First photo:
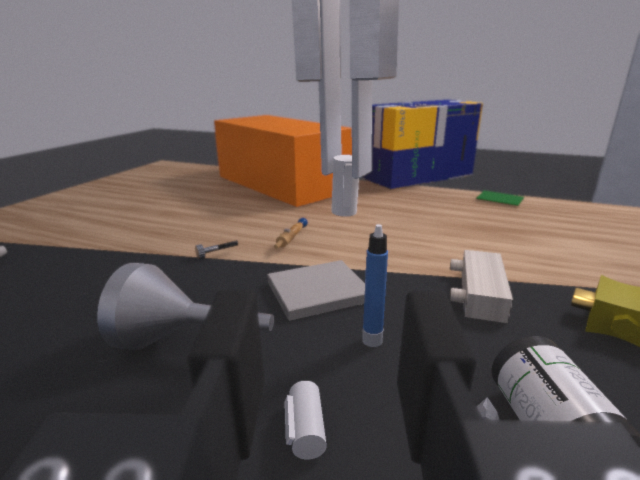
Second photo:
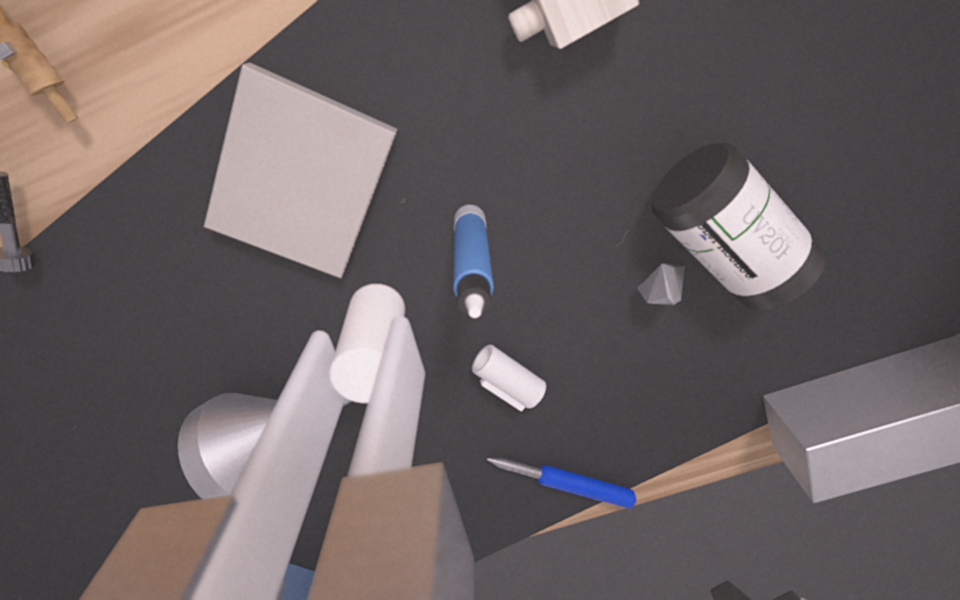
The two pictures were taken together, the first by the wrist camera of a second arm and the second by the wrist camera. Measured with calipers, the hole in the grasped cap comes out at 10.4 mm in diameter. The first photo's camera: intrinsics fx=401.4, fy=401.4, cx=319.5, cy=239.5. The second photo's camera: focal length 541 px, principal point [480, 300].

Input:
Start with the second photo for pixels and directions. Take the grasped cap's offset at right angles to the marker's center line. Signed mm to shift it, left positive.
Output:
-25 mm
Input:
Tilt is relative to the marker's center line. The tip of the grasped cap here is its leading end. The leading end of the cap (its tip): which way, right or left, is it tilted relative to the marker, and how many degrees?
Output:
Left, 2°
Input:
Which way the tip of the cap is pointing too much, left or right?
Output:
It points too much to the left.
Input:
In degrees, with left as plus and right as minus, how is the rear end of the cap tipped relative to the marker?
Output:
-2°
